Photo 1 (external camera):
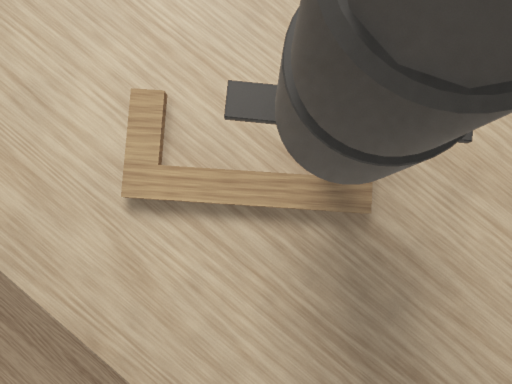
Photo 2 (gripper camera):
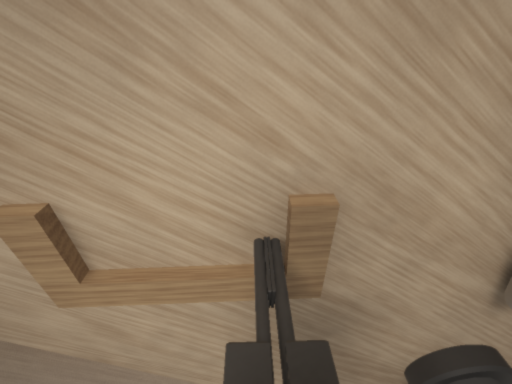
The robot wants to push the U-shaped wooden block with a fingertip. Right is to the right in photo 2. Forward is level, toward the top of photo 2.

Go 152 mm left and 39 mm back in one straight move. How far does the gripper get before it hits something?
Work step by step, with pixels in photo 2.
Path of the gripper's tip: [266, 244] to [28, 293]
Height above the table: 5 mm to 5 mm
After 64 mm, a finger hits the U-shaped wooden block at [169, 280].
Answer: About 64 mm
